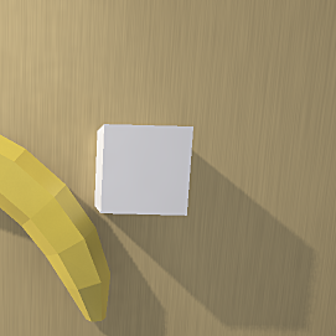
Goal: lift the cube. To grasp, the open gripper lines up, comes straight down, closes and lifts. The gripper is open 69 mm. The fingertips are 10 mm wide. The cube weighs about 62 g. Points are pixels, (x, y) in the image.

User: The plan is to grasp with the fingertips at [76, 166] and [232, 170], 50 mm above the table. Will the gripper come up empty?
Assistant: Yes.
